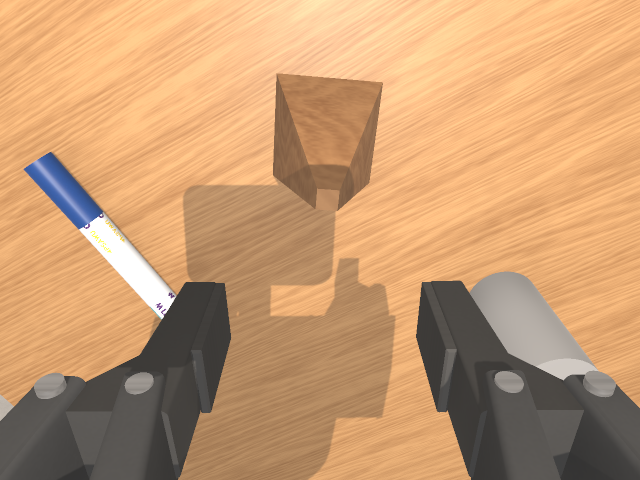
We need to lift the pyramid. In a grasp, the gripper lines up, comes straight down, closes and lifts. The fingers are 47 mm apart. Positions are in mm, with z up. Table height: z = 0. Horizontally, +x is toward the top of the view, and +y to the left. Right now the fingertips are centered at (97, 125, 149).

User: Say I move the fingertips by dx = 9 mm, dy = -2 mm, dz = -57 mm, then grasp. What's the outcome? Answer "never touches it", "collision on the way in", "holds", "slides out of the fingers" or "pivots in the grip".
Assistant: holds
